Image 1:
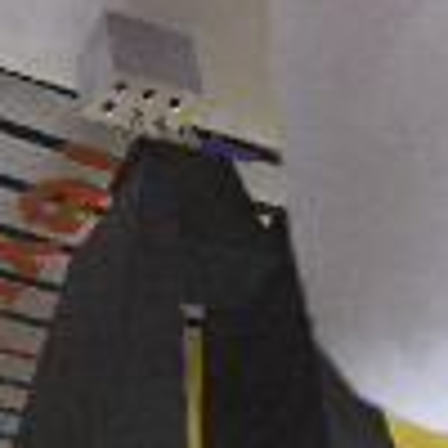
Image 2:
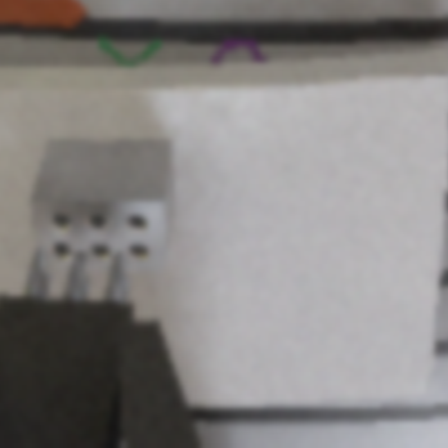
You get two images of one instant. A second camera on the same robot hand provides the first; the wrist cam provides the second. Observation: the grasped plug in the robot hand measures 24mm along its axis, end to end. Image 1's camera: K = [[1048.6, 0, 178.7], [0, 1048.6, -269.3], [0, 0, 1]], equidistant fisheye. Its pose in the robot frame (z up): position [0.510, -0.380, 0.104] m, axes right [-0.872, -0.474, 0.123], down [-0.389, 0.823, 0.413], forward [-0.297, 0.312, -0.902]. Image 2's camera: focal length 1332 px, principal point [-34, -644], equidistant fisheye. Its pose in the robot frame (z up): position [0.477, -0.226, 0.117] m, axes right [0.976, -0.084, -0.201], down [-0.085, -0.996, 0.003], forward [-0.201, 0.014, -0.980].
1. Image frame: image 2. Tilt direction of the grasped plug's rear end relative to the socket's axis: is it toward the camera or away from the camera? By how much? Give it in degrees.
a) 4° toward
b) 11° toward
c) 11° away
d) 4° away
c

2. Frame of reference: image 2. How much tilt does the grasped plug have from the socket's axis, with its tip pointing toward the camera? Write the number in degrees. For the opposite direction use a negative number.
11

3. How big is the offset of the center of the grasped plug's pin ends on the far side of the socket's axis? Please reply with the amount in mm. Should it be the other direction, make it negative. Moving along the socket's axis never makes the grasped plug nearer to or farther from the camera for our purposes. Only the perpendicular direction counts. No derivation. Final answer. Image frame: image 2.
0.4

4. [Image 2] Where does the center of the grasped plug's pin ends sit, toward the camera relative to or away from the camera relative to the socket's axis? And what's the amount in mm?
away, 0.4 mm
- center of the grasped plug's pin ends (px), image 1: [153, 133]
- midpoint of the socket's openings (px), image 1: [142, 105]
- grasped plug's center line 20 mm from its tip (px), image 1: [200, 249]
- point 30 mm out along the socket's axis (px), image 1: [172, 314]
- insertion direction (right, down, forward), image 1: [-0.12, -0.41, 0.90]
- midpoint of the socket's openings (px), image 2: [98, 237]
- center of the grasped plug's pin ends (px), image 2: [82, 266]
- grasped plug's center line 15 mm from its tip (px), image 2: [50, 395]
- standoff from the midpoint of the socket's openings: 4.4 mm
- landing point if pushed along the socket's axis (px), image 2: [88, 238]
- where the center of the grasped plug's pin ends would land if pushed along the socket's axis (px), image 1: [149, 106]

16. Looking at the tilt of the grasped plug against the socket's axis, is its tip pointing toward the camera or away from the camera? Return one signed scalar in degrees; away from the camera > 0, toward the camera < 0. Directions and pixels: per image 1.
7
